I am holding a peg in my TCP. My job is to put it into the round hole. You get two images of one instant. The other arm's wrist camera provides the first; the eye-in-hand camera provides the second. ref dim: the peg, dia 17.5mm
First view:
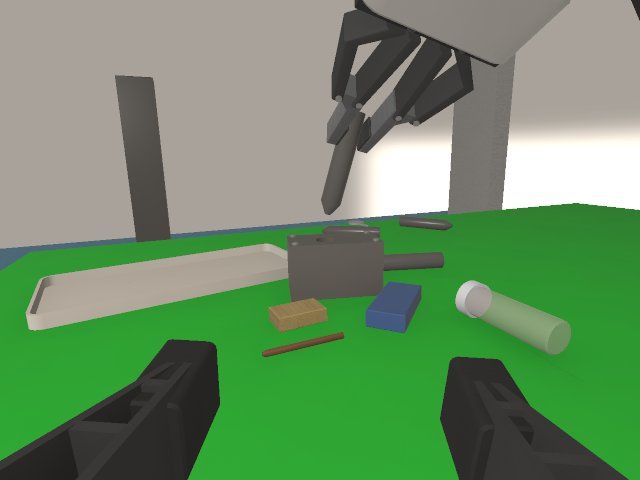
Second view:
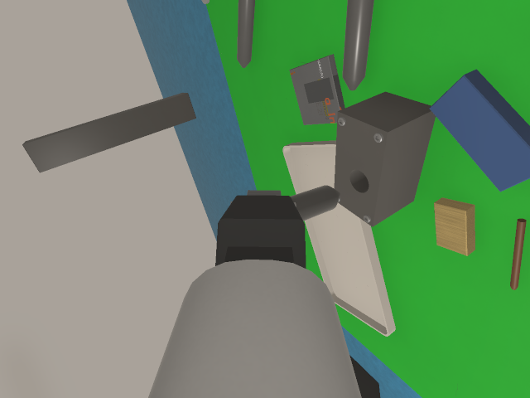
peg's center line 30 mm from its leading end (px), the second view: (307, 204)
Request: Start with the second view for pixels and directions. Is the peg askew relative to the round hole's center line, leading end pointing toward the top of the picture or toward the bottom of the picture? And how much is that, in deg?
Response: down, 6°
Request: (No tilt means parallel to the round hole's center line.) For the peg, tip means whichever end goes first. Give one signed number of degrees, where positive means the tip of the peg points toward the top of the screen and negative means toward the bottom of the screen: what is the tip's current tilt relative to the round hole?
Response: -6
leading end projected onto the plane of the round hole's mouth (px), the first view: (327, 240)
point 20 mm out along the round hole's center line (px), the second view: (338, 192)
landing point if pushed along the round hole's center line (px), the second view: (360, 181)
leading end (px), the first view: (327, 214)
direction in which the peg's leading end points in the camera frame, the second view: [0.78, -0.24, 0.58]
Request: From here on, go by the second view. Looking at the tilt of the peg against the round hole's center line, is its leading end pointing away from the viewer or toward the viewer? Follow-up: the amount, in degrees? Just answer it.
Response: away, 15°
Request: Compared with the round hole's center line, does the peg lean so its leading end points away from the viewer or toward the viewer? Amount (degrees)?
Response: away, 15°
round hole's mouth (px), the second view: (359, 181)
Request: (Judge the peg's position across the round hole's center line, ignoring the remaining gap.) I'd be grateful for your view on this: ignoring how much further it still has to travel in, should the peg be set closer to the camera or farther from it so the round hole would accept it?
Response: farther
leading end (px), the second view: (337, 194)
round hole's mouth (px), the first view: (326, 239)
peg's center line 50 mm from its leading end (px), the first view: (342, 156)
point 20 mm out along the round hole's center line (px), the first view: (326, 217)
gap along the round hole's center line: 22.9 mm
